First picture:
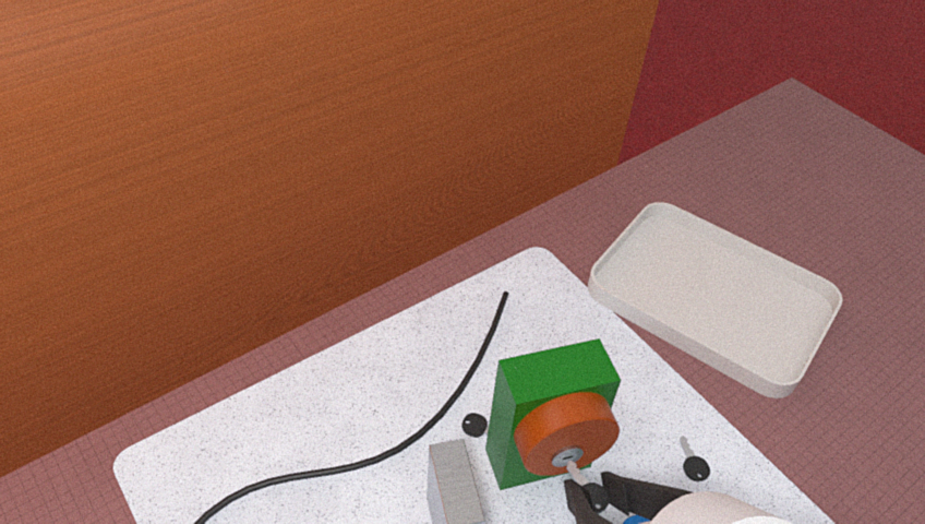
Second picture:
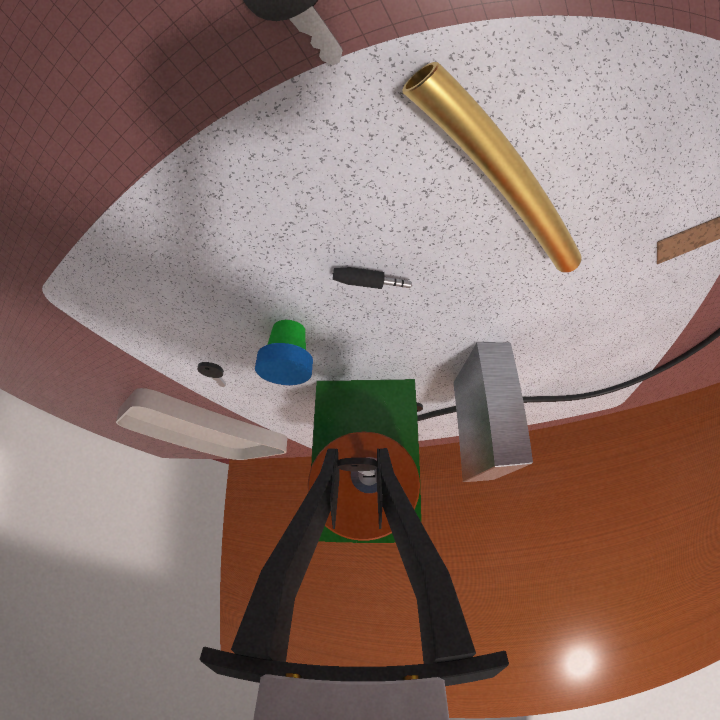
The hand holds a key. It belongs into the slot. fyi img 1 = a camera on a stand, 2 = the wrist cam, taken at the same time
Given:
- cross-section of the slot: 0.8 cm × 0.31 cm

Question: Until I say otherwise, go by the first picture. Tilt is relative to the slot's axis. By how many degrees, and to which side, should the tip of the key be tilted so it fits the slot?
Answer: 9° to the right

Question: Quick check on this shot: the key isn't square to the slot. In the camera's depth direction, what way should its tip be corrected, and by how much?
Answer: Away from the camera, 5°

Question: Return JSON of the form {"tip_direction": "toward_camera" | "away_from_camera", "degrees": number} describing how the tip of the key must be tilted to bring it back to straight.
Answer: {"tip_direction": "away_from_camera", "degrees": 5}

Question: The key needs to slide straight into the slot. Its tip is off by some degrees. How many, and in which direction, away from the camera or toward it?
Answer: 5 degrees, toward the camera.
